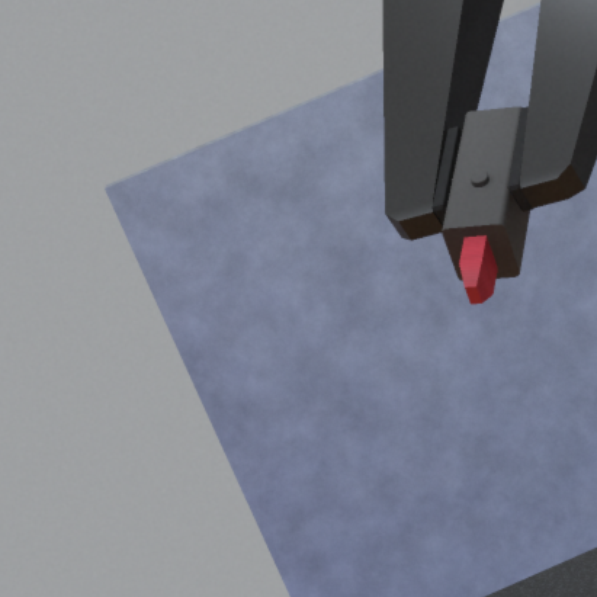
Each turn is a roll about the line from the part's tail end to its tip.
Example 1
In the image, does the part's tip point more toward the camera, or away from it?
toward
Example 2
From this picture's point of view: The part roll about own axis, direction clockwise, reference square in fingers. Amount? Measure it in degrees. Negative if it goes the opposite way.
+12.0
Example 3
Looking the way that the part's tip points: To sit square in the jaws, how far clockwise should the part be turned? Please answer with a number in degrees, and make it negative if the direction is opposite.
+12.0
